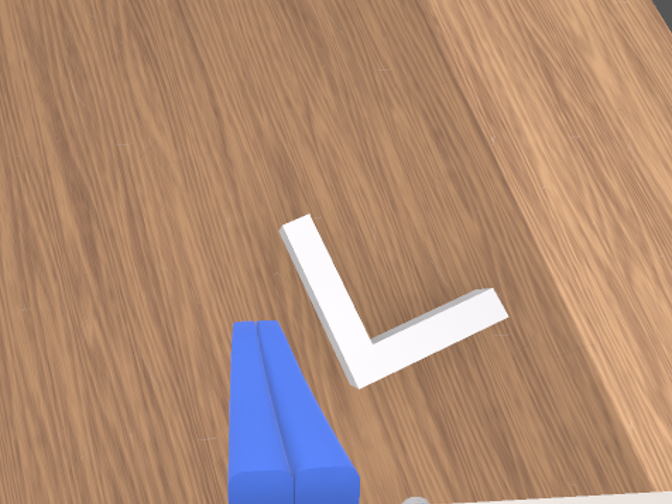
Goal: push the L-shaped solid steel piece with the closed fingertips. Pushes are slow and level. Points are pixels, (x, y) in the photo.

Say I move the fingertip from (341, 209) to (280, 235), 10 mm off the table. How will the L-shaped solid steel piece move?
It slides, and turns counterclockwise by about 20° (seen from above).
